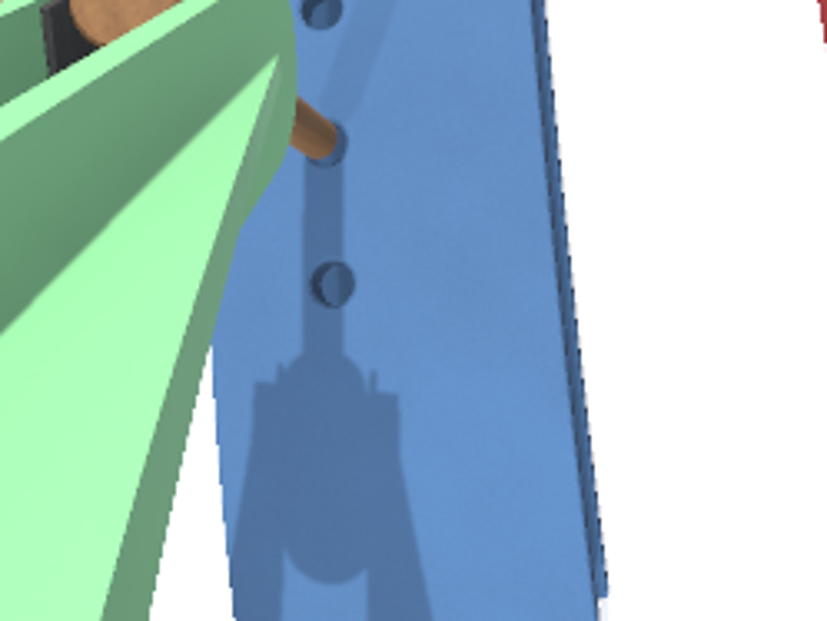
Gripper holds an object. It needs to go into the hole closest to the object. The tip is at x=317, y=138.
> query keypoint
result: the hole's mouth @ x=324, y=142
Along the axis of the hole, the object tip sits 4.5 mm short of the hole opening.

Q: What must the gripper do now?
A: It's lined up and straight, so slide it straight in.
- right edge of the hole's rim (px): x=346, y=143
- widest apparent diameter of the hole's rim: 44 px
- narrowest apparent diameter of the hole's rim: 42 px
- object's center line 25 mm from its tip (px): x=270, y=103
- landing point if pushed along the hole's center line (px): x=324, y=143
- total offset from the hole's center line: 0.2 mm
